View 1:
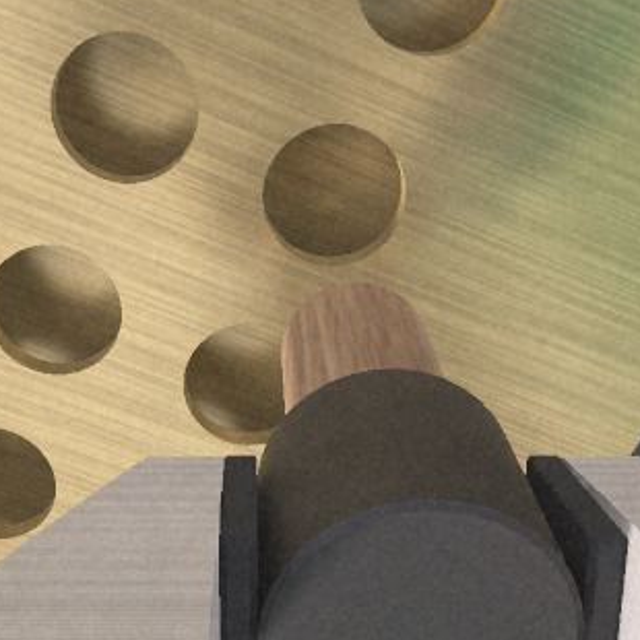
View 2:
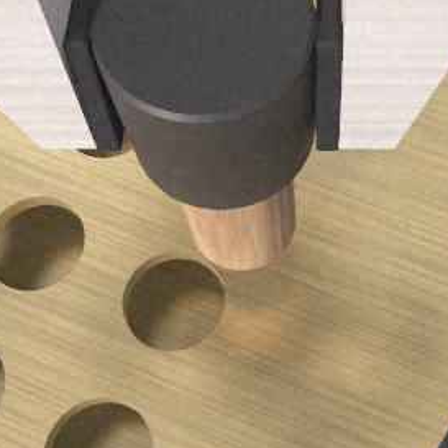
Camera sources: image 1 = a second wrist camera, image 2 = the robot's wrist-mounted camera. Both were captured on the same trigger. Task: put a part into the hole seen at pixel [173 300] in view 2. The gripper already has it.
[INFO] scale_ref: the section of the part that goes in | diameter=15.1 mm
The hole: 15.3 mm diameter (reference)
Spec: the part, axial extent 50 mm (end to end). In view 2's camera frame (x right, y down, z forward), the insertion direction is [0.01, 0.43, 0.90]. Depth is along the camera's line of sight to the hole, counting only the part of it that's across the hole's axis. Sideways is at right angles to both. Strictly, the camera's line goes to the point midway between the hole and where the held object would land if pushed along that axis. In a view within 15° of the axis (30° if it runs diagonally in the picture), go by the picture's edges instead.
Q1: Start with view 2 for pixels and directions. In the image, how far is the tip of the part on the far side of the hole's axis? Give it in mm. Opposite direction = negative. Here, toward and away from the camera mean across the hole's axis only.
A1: +4.2
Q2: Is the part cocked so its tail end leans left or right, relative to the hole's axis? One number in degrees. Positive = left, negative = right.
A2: 0
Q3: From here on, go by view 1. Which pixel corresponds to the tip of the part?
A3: [354, 352]
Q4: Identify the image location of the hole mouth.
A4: [249, 385]
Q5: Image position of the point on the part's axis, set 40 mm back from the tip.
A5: [401, 558]
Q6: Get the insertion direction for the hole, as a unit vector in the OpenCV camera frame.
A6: [0.00, -0.44, 0.90]
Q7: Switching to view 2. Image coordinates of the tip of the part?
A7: [242, 219]
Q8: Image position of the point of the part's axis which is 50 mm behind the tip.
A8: [203, 21]
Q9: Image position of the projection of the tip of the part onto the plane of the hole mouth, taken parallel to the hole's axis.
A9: [248, 245]
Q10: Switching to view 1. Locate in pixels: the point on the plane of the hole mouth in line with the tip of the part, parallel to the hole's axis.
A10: [346, 315]
